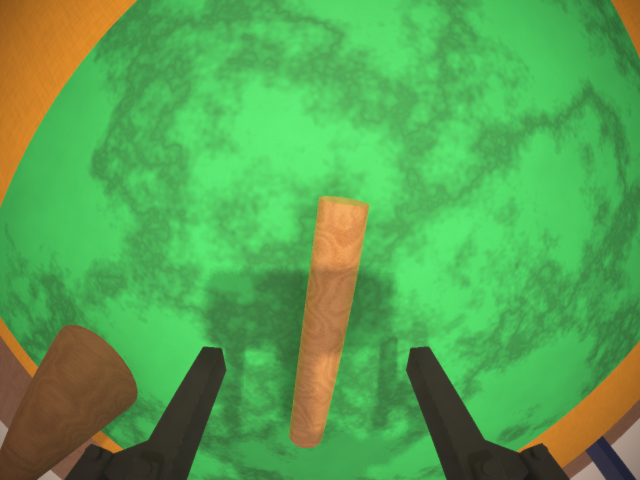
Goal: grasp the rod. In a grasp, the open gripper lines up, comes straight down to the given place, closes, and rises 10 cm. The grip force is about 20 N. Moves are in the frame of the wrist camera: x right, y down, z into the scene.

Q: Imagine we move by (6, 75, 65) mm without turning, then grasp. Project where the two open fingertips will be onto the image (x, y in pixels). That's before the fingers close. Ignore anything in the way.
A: (273, 427) and (379, 425)

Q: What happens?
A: It's held firmly, and lifts cleanly.

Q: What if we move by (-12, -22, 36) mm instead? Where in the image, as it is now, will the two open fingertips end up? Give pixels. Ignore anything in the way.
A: (221, 286) and (364, 287)

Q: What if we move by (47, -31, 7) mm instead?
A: (354, 274) and (510, 270)

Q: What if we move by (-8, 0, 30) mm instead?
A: (226, 334) and (371, 336)

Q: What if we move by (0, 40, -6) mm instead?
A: (231, 453) and (401, 453)

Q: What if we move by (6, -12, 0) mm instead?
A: (236, 329) and (424, 327)

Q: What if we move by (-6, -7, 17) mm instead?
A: (220, 327) and (382, 328)
